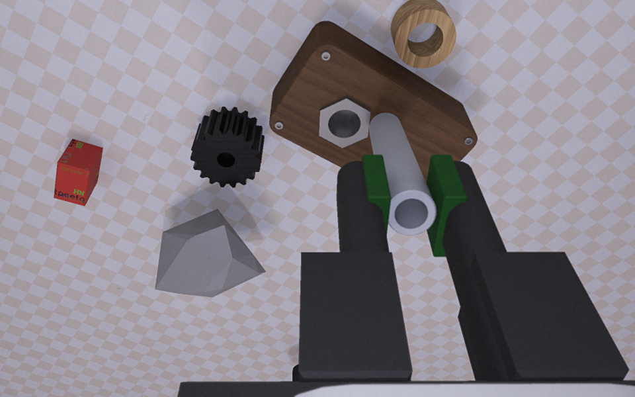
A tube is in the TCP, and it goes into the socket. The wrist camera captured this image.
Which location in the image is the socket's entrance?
(344, 124)

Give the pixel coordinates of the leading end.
(385, 128)

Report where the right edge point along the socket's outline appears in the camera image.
(360, 121)

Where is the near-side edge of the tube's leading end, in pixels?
(382, 112)

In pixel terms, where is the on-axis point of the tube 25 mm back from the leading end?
(389, 144)

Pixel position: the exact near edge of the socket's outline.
(341, 110)

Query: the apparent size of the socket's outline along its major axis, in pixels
33

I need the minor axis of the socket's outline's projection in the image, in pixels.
28

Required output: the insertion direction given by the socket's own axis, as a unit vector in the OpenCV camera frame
[-0.01, -0.63, 0.78]

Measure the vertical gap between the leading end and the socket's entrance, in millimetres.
4.5

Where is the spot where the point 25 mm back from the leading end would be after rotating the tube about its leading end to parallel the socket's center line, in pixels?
(391, 158)

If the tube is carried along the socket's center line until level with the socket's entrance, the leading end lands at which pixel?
(384, 123)

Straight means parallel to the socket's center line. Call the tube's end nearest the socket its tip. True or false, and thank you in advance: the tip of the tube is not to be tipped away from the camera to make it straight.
True

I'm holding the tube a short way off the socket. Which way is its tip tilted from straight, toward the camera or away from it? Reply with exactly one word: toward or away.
away

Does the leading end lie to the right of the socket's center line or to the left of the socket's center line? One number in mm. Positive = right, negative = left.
18.6

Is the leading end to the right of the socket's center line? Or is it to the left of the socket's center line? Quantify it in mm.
18.6 mm right
